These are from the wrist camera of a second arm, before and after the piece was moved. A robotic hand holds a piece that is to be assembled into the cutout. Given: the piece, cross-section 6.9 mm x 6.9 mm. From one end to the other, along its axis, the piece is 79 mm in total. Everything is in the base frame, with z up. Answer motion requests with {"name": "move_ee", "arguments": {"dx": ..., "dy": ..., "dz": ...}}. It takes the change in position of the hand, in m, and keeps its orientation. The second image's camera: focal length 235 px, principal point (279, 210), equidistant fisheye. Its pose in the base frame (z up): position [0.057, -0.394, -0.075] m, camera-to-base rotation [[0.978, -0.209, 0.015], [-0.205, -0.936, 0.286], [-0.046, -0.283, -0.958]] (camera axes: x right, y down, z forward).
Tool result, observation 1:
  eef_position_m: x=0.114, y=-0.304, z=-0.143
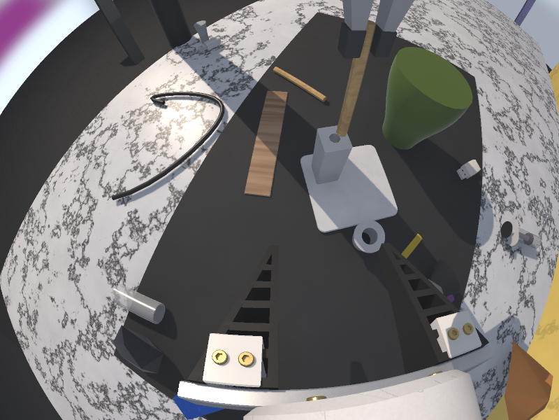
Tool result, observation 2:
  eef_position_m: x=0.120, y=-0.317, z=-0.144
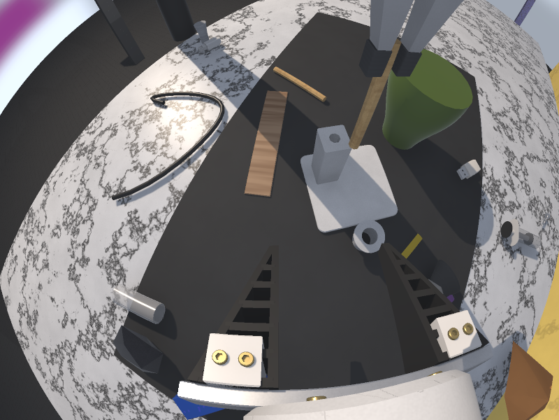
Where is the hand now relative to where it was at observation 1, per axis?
x=0.006, y=-0.013, z=-0.001
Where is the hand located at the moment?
x=0.120, y=-0.317, z=-0.144
